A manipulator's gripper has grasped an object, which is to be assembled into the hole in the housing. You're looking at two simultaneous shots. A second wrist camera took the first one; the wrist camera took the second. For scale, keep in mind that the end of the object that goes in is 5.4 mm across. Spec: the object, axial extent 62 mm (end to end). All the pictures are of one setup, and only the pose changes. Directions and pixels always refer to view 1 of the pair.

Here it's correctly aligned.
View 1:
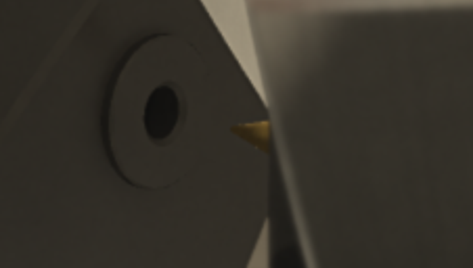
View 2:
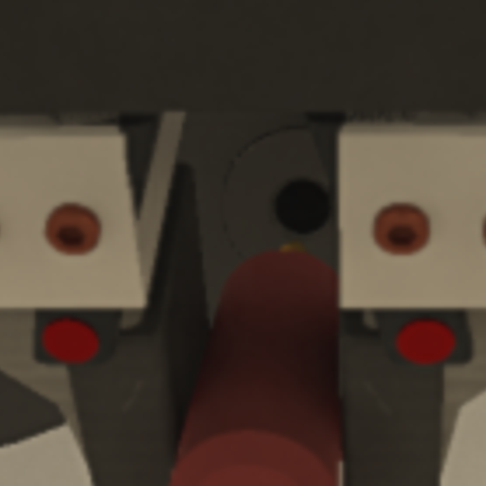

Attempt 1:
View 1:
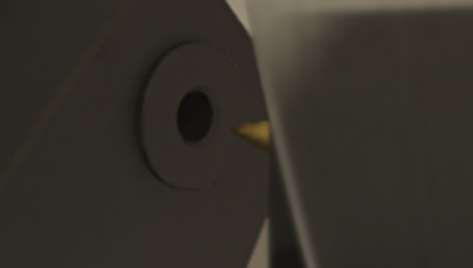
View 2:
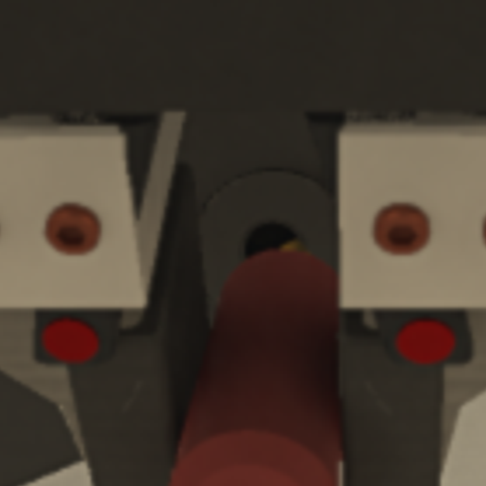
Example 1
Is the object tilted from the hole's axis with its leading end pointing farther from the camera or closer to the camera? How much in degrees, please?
closer, 7°
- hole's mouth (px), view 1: [199, 117]

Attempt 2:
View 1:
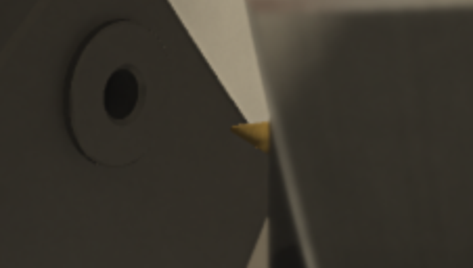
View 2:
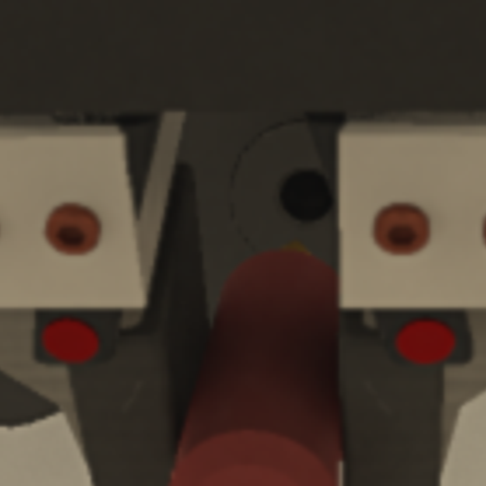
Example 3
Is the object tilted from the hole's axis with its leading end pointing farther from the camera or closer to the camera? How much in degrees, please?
0°
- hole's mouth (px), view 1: [125, 95]
